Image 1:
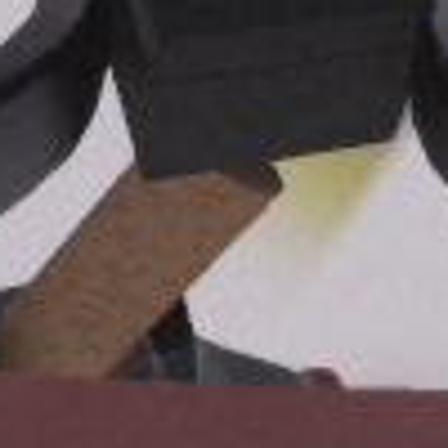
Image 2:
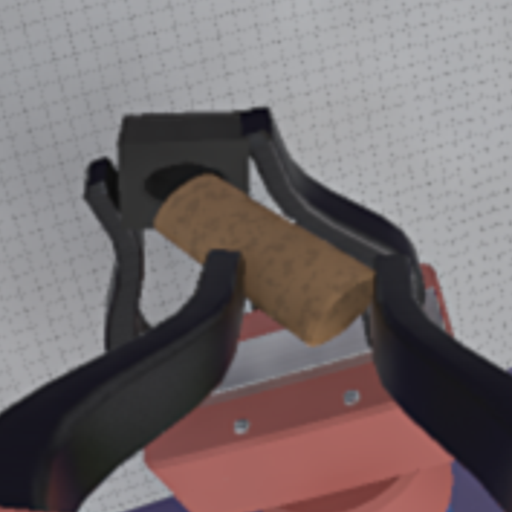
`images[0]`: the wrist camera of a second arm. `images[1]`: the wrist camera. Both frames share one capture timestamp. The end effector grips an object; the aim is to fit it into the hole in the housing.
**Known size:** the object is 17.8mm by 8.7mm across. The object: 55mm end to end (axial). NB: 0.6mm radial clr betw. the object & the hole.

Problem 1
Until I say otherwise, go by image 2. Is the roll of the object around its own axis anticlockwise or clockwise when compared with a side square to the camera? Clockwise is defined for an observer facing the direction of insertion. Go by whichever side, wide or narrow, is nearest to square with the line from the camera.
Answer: clockwise
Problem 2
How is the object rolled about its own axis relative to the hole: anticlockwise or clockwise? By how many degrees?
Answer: anticlockwise, 28 deg
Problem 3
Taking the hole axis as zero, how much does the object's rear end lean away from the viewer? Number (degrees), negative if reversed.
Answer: 1
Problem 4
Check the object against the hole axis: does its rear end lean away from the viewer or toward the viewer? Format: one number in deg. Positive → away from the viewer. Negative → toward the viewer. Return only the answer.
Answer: 1
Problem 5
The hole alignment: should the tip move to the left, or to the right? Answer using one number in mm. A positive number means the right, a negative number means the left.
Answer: 0.0
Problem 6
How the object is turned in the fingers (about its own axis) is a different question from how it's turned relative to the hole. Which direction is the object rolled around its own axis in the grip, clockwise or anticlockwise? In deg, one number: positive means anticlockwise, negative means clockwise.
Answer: 27
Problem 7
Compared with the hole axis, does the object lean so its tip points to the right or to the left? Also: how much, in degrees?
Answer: left, 29 deg
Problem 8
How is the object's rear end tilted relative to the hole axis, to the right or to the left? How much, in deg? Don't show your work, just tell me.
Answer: right, 29 deg
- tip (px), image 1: (231, 149)
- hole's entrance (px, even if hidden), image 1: (246, 91)
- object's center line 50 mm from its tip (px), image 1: (44, 355)
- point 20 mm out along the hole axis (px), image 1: (228, 187)
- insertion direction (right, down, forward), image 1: [0.16, -0.70, -0.69]
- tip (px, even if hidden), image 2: (185, 202)
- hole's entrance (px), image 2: (184, 185)
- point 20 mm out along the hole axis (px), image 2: (185, 220)
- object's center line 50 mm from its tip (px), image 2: (327, 298)
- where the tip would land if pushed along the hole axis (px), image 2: (184, 181)
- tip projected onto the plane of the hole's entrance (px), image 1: (242, 84)
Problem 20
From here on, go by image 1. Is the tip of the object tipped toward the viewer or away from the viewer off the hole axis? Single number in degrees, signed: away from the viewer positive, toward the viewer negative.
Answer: 14
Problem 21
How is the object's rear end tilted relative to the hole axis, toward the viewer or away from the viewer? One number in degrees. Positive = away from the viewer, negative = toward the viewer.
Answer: -14
